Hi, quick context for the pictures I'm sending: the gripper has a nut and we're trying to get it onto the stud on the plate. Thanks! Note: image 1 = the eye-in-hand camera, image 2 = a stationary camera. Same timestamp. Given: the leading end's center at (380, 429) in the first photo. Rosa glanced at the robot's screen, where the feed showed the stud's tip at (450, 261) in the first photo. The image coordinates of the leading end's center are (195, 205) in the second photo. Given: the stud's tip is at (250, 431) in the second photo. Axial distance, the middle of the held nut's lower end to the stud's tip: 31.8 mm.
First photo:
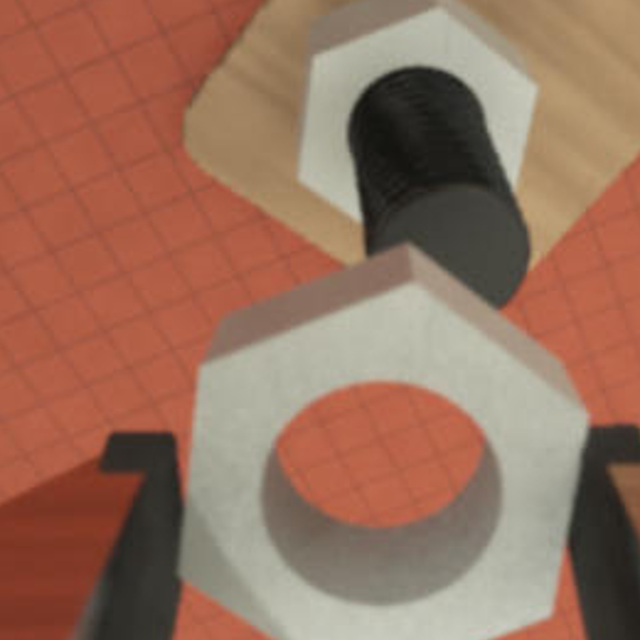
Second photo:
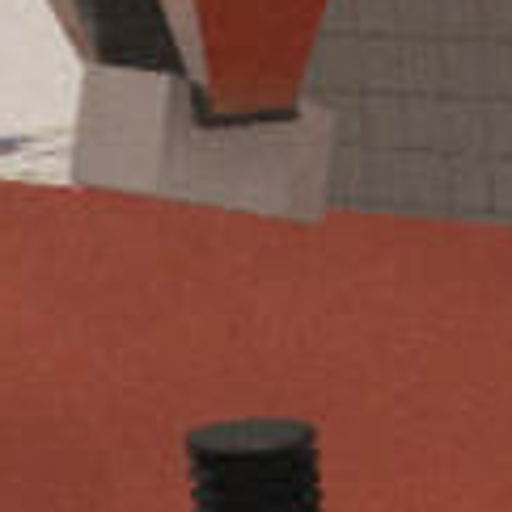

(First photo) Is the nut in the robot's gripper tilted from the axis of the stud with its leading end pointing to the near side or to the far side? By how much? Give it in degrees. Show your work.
Leading end at (380, 429)
10 mm back along its center line: (381, 466)
If it were straight, that would be at (388, 493)
The difference has a component of 25.1 px to the near side
At about 8.9 px/mm, that's 25.1 / 8.9 = 2.8 mm
Its back end leans asin(2.8 / 10) = 16° that way, so its leading end points to the far side
=> 16 degrees to the far side
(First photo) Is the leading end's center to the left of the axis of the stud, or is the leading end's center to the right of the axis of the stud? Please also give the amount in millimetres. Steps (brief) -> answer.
Leading end at (380, 429), stud at (450, 261)
Gap along the axis ≈ 31.8 mm
Pushed straight on, it lands at (359, 273)
Its miss has a component of 91.5 px left
Scale that way ≈ 8.51 px/mm
Offset = 91.5 / 8.51 = 10.8 mm
=> 10.8 mm left
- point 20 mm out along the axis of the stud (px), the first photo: (474, 350)
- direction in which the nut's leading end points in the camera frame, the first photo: [-0.08, -0.28, 0.96]
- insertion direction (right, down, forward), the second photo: [0.04, 0.94, 0.34]
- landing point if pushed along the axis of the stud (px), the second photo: (216, 419)
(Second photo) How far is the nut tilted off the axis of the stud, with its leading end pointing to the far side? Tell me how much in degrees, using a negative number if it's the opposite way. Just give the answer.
-9
